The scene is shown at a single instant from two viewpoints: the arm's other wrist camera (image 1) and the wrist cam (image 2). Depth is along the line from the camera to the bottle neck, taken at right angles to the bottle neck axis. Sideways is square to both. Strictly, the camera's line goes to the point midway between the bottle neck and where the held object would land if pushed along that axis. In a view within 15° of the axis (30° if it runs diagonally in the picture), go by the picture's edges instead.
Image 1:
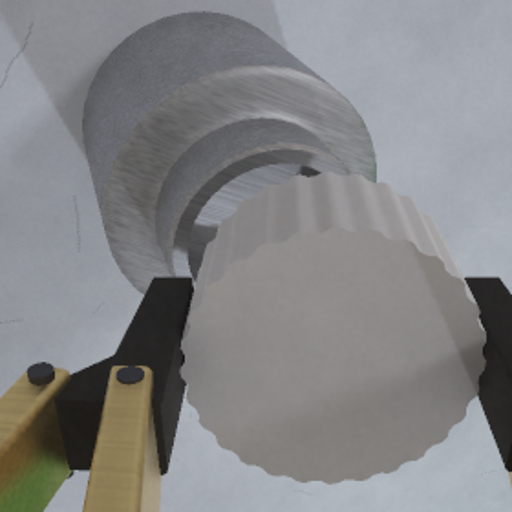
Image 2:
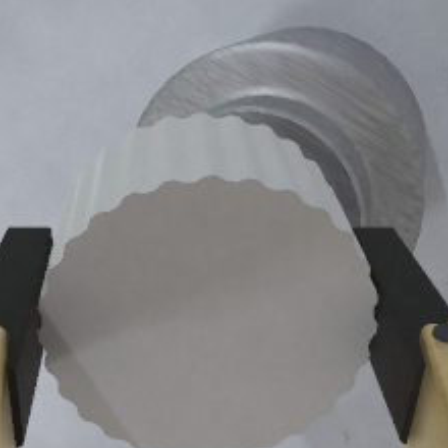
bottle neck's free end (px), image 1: (272, 242)
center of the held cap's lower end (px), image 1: (326, 295)
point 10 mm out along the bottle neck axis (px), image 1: (286, 264)
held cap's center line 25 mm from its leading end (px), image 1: (333, 357)
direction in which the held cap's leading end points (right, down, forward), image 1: [0.03, -0.39, 0.92]
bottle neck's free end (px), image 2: (250, 221)
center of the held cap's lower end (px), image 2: (200, 250)
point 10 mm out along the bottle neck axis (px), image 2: (239, 234)
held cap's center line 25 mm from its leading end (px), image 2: (207, 319)
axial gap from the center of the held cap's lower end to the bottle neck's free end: 24 mm
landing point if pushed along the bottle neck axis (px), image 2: (230, 216)
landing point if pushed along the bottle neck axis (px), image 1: (290, 241)

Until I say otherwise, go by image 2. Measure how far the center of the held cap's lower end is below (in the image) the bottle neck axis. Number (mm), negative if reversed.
-1

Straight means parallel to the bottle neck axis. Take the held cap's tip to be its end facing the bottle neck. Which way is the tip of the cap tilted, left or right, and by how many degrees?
Left, 20 degrees

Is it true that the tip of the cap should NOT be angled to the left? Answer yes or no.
yes

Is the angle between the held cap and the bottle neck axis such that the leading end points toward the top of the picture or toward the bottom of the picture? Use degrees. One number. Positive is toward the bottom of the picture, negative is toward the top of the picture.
-8

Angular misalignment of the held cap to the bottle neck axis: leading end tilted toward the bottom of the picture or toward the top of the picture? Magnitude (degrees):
up, 8°

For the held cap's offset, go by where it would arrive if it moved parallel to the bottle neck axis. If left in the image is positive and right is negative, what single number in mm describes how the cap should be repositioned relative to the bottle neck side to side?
-5 mm

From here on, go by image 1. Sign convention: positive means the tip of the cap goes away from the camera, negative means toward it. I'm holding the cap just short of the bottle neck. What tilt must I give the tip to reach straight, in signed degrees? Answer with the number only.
-17

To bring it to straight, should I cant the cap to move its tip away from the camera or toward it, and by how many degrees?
Tip toward the camera, 17°
